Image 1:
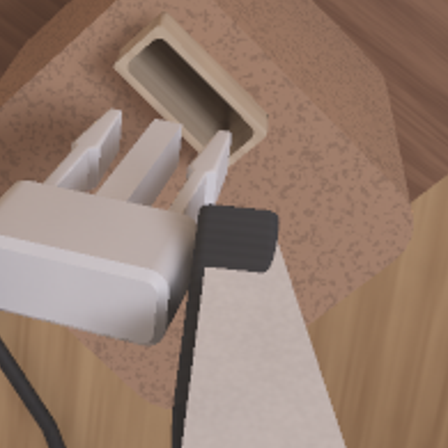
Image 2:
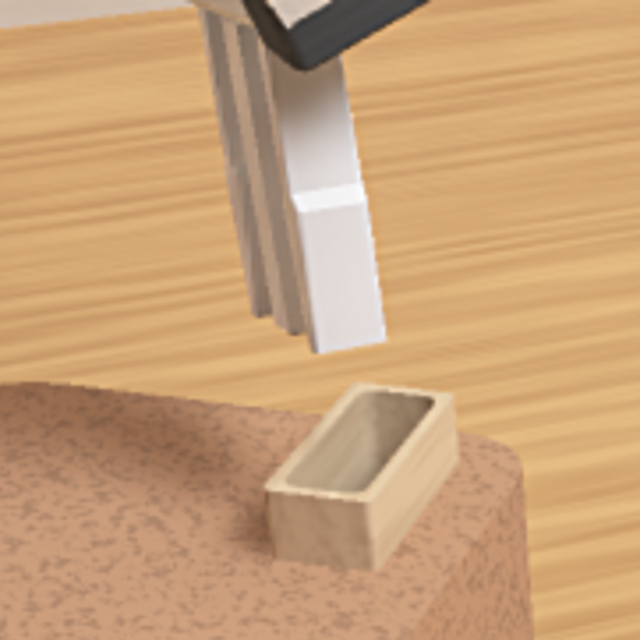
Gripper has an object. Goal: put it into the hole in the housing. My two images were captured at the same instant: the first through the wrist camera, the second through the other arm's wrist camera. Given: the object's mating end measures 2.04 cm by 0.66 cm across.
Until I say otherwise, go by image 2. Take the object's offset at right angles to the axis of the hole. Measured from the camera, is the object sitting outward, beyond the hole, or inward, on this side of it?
Outward
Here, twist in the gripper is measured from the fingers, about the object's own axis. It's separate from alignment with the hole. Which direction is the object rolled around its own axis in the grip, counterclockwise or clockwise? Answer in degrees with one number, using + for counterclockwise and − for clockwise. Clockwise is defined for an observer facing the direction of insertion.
-1
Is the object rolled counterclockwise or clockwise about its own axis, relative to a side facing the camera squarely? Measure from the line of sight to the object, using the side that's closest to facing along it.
Counterclockwise
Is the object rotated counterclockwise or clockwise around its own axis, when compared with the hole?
Counterclockwise
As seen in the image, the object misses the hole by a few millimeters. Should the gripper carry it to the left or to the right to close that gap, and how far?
To the right, 2.9 mm
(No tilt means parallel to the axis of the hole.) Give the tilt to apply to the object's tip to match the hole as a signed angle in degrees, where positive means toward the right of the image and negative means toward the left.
-4°
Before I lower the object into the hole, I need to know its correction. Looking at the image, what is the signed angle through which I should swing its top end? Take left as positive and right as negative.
-4°
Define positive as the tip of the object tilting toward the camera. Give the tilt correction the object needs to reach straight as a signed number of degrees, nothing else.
-9
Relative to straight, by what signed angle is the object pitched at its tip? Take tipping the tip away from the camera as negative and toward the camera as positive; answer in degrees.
+9°
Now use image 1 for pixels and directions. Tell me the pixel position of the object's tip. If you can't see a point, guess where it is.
(167, 141)
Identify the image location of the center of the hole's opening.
(190, 100)
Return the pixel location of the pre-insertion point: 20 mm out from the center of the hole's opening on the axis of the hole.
(177, 155)
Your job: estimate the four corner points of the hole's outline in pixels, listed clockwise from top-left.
(122, 67), (159, 34), (257, 133), (220, 164)
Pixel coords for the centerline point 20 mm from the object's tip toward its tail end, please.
(123, 201)
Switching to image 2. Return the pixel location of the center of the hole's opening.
(361, 440)
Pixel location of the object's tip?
(317, 327)
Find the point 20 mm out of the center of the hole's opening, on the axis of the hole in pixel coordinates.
(341, 232)
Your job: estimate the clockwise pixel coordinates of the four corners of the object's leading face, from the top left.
(250, 314), (319, 301), (387, 340), (316, 354)
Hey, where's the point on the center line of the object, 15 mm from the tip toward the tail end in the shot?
(289, 158)
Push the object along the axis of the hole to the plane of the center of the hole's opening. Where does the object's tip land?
(329, 435)
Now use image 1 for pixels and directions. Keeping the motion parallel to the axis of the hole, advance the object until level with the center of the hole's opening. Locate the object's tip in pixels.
(175, 112)
